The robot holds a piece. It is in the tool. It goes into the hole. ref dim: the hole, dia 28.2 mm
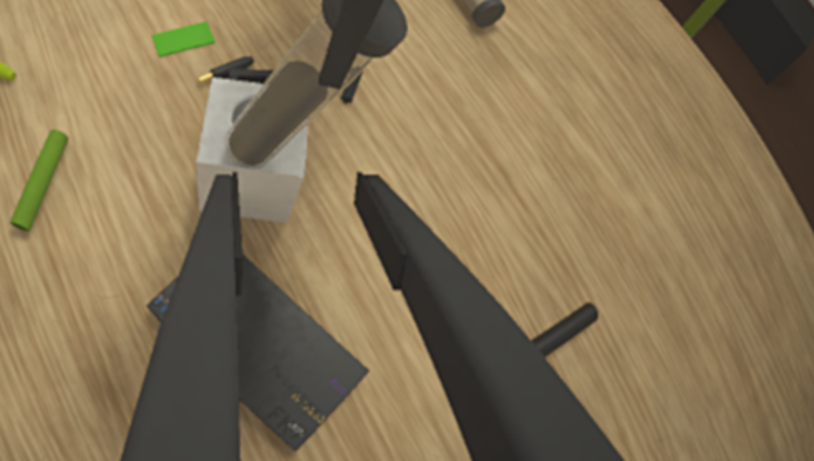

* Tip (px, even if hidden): (247,146)
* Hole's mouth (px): (258,118)
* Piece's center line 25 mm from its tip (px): (268,124)
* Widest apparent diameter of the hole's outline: 53 px
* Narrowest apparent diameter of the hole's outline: 45 px
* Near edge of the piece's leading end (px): (244,167)
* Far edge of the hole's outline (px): (260,96)
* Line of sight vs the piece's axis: 34°
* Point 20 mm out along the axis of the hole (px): (261,97)
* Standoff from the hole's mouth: 0.74 cm
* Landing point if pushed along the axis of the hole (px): (246,153)

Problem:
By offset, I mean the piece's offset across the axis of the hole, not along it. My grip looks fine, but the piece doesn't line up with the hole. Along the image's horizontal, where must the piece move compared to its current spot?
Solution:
To the right of it.

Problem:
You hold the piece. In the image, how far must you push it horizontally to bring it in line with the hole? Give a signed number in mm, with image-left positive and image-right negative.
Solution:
-3.2 mm

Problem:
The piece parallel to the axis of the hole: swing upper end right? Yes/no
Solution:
No

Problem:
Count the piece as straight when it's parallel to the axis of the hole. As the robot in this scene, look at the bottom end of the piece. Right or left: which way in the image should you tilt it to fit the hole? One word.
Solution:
right

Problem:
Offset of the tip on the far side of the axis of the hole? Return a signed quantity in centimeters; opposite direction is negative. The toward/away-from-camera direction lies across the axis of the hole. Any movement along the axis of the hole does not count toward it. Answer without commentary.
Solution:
-2.18
